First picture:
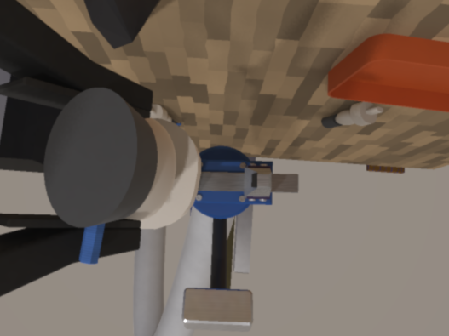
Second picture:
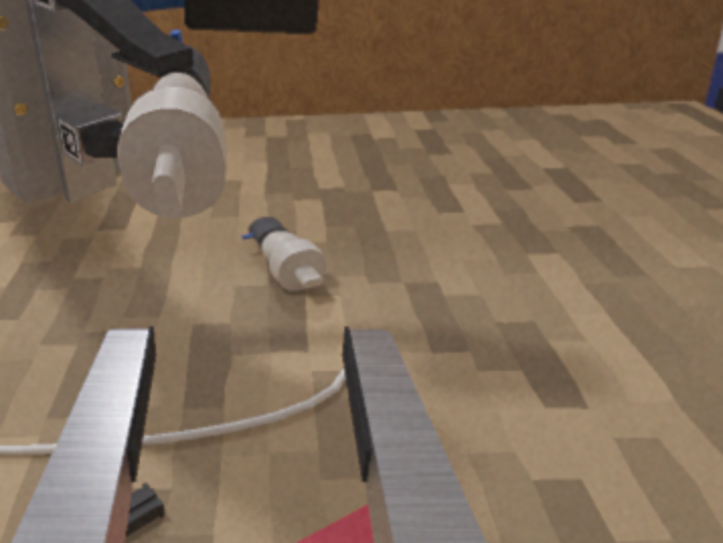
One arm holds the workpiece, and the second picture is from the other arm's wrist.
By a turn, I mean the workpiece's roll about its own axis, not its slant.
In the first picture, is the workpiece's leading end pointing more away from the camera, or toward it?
Away
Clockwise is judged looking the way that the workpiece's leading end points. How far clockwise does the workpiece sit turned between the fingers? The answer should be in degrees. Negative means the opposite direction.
5.7
